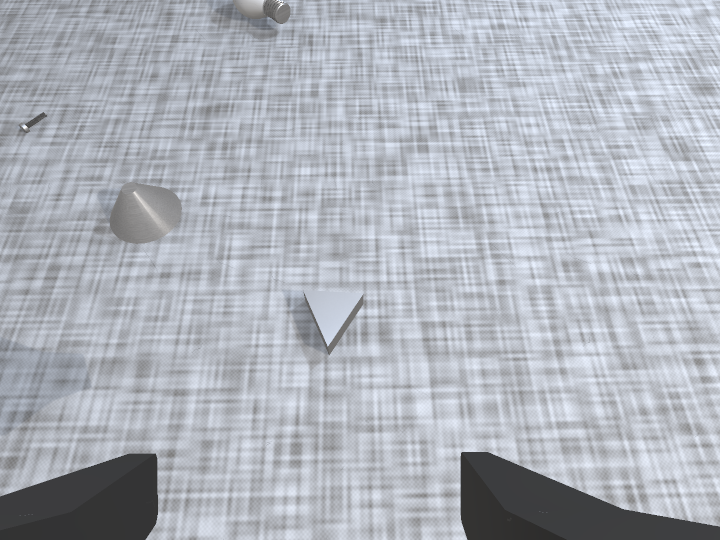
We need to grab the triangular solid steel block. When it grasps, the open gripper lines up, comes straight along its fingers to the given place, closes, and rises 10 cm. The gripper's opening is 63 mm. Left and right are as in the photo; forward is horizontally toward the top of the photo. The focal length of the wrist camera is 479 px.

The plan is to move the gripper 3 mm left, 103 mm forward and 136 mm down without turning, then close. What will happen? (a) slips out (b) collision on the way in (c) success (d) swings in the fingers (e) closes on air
a
